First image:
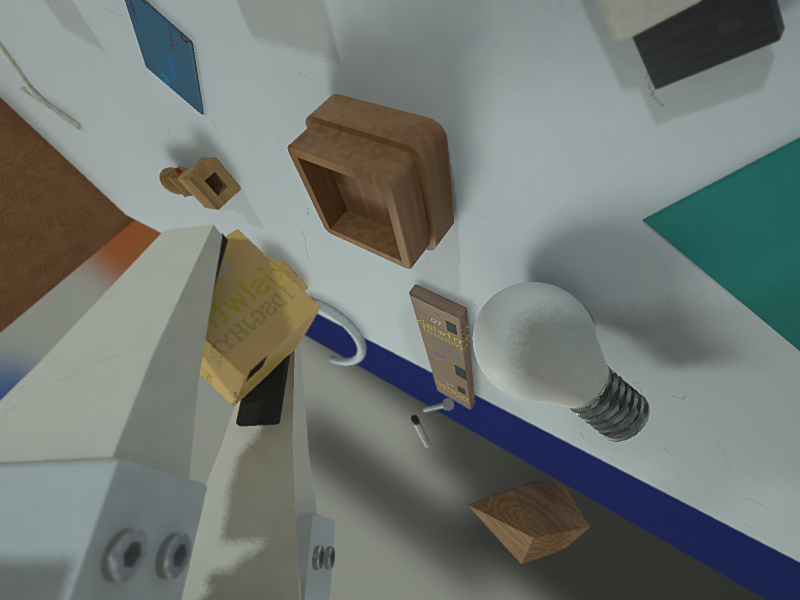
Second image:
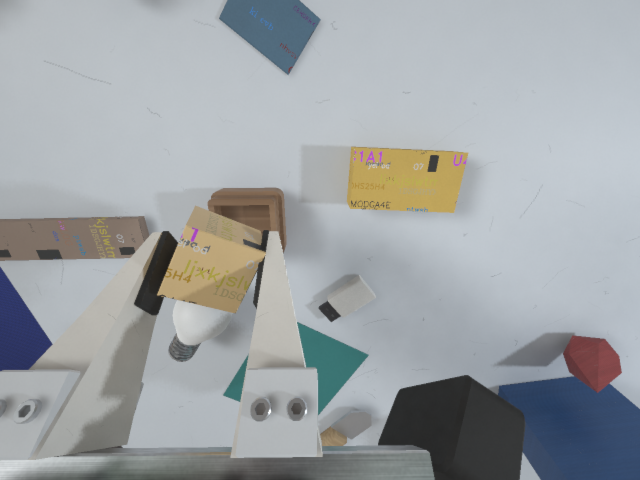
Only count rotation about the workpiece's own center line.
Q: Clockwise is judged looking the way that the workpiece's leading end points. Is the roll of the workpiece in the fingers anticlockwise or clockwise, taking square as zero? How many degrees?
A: clockwise, 30°

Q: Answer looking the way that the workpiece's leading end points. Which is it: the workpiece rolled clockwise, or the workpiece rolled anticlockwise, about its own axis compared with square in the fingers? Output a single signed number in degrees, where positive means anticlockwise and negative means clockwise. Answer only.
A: -30

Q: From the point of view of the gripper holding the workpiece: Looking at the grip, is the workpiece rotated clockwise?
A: yes

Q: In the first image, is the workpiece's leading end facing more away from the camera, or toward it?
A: away
